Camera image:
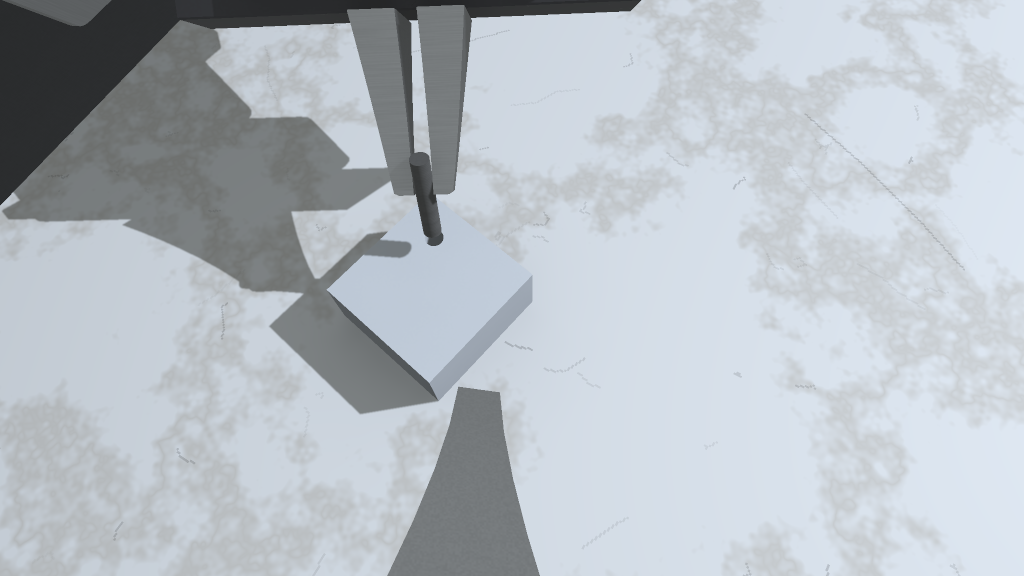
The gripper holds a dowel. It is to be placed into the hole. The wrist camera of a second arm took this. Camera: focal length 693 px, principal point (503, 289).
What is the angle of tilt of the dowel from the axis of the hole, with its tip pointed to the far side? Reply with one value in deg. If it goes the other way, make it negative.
-14
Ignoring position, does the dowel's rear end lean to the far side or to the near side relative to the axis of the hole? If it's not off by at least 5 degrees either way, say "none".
far side
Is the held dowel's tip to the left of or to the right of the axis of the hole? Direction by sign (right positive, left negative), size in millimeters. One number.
0.1
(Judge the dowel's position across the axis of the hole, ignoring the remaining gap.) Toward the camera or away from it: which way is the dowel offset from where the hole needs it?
Toward
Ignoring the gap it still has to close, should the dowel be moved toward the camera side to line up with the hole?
No
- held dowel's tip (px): (432, 230)
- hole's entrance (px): (434, 237)
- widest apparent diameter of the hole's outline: 19 px
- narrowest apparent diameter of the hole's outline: 17 px
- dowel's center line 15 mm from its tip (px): (426, 196)
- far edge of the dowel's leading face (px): (430, 224)
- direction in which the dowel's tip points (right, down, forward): [0.04, 0.61, 0.79]
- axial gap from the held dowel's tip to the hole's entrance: 10.0 mm
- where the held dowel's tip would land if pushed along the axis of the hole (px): (436, 245)
